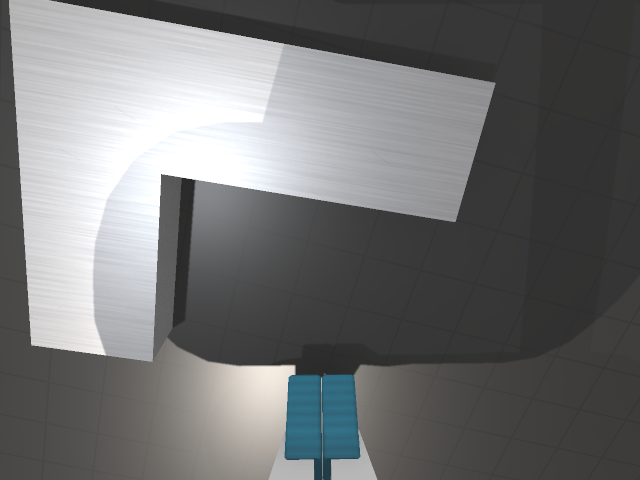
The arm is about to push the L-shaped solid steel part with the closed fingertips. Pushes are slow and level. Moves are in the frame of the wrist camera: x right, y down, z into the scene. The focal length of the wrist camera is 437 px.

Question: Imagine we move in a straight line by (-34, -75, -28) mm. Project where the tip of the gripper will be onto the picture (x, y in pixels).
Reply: (153, 68)

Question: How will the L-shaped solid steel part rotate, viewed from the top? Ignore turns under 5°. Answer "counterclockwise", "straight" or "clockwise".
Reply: counterclockwise
